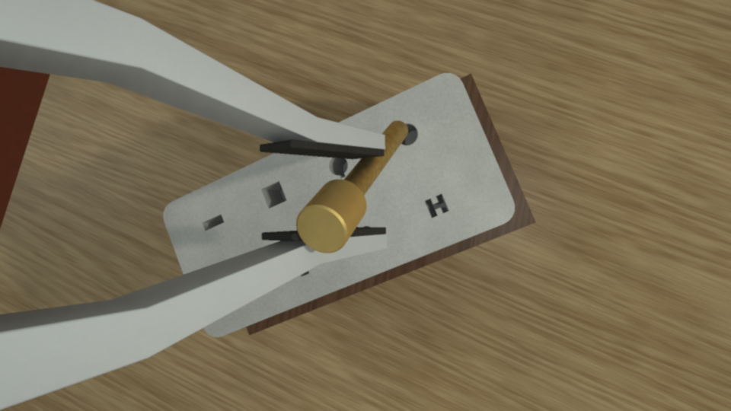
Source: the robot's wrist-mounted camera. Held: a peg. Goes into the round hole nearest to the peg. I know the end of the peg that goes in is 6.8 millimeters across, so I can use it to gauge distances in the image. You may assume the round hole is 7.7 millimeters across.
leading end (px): (398, 130)
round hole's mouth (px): (406, 134)
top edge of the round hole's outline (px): (406, 123)
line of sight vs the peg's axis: 24 deg
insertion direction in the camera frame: [0.23, 0.00, 0.97]
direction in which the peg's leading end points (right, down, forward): [0.29, -0.45, 0.85]
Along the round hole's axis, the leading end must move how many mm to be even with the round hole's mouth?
Can't tell exactly from nearly end-on: roughly 7 to 27 mm. A side view would settle it.
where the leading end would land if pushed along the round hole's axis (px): (404, 134)
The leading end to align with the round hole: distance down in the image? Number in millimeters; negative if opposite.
0
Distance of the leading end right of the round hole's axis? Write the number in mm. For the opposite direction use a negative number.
-1
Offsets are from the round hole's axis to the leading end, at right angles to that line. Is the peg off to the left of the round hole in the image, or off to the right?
It's off to the left.
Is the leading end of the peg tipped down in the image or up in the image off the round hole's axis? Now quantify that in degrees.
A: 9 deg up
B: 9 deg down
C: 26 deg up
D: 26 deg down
C
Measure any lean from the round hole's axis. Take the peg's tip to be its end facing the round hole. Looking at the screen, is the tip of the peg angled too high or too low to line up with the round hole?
Too high
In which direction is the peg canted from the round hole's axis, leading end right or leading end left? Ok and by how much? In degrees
right, 5 deg
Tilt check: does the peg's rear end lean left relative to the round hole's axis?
yes
